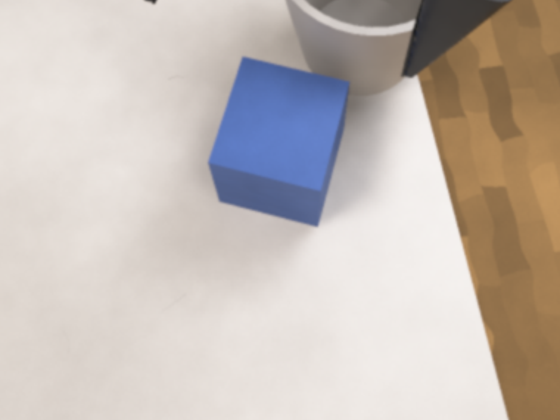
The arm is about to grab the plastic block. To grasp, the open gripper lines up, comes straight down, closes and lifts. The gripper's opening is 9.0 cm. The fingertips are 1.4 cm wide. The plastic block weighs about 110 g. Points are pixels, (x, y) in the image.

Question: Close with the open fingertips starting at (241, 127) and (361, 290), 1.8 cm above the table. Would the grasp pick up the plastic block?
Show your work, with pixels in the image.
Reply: Way in: a finger hits the plastic block at (249, 86).
Answer: No.
